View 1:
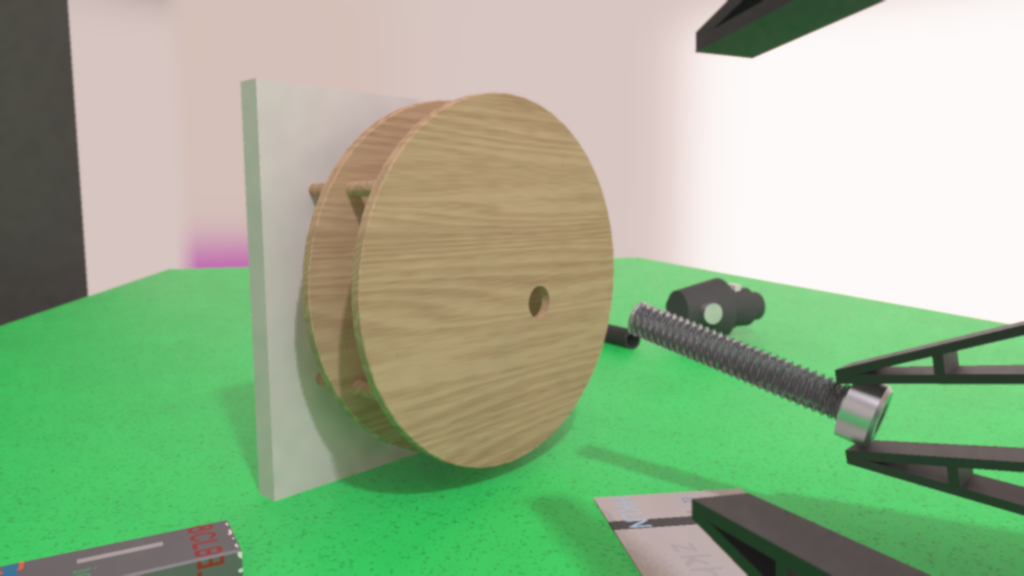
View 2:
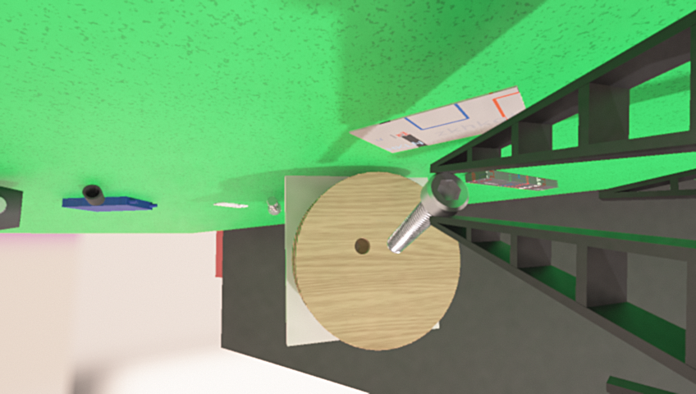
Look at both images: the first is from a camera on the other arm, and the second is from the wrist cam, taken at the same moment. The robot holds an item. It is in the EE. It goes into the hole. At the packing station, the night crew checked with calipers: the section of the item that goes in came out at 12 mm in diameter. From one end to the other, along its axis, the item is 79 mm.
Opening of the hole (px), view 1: (539, 302)
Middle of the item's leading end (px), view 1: (636, 317)
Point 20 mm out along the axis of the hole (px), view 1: (581, 306)
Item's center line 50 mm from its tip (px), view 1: (780, 377)
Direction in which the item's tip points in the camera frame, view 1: [-0.77, -0.33, 0.55]
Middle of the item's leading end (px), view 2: (395, 244)
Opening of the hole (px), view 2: (362, 246)
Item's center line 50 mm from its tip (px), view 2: (424, 215)
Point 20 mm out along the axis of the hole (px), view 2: (370, 245)
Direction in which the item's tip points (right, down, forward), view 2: [-0.15, 0.42, 0.89]
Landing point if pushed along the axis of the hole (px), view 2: (371, 245)
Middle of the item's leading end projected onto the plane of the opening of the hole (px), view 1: (527, 305)
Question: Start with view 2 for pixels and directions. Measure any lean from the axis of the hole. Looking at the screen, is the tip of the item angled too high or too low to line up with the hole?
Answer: Too low
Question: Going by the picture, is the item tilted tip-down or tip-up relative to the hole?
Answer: tip-down
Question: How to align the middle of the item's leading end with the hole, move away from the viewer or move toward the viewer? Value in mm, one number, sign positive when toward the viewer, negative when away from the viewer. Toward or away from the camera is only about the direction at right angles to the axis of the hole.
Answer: 6.9
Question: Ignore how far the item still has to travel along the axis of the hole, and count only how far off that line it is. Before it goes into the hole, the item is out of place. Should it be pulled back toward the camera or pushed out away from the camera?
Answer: Pulled back
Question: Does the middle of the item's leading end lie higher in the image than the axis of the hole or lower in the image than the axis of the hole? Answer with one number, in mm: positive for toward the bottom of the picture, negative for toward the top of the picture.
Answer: -0.7
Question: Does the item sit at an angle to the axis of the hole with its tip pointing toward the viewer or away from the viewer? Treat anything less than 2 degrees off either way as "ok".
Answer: Away
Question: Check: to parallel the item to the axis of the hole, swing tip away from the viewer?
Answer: No
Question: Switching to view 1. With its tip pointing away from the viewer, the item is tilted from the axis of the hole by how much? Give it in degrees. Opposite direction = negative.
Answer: -7.7
